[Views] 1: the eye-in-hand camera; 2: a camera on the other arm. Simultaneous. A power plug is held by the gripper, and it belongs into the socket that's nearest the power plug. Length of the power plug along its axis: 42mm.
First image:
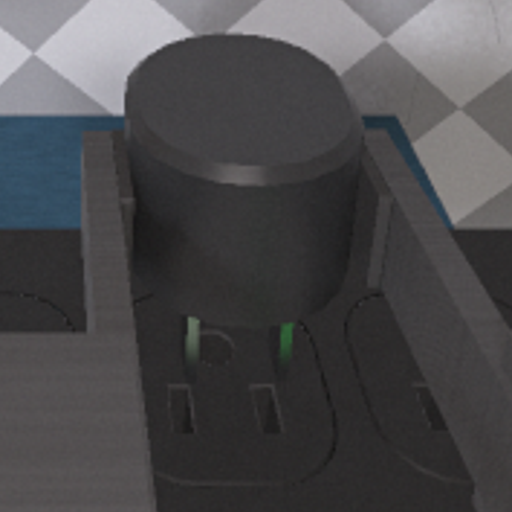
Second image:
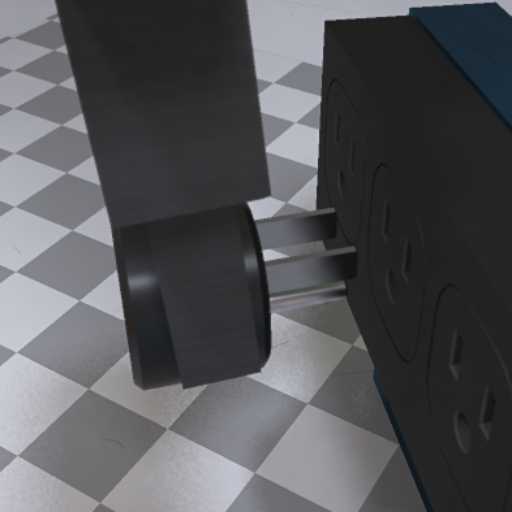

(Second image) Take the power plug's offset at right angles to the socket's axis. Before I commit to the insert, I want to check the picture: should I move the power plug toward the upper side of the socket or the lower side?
Move it toward the lower side in the picture.
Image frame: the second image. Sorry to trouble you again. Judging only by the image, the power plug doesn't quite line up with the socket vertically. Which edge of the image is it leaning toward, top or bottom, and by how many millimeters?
Top, 0.8 mm
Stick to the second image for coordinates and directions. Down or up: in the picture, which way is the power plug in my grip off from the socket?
up
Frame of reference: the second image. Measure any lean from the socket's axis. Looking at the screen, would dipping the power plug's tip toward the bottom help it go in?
Yes
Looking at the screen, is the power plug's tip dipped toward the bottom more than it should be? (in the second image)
No
